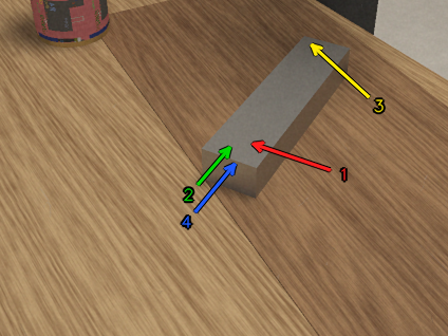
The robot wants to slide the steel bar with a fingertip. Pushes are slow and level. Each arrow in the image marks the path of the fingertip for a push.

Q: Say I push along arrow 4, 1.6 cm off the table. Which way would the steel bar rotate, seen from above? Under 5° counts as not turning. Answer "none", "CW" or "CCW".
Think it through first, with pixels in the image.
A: The push goes from [195, 211] to [234, 164].
In the image, it goes mostly up.
The center of mass is at [282, 107].
The push's line passes through the center of mass.
Pushing up, through the center of mass, slides it with almost no turn.
Answer: none
